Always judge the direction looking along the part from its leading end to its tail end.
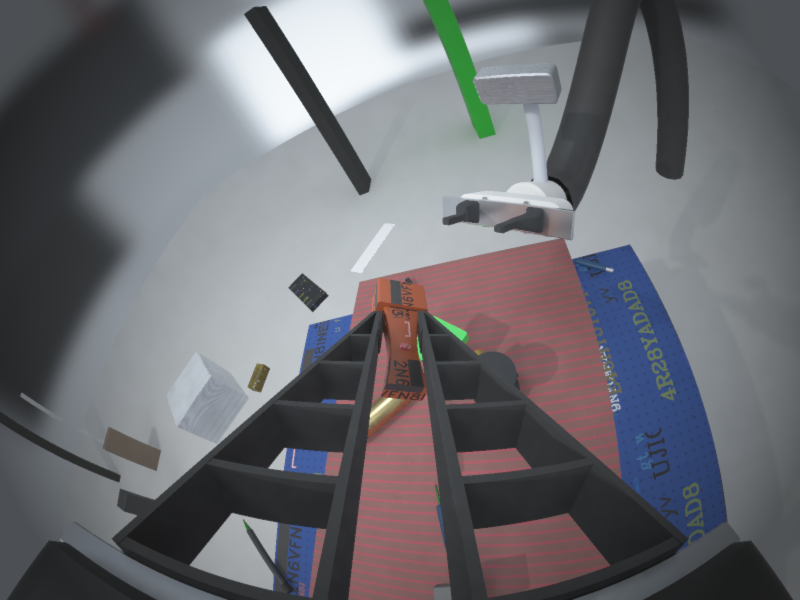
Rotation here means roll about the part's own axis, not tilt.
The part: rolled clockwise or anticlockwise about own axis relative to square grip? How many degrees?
Anticlockwise, 15.3°
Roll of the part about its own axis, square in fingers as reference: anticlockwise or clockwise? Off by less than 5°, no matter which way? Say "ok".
Anticlockwise
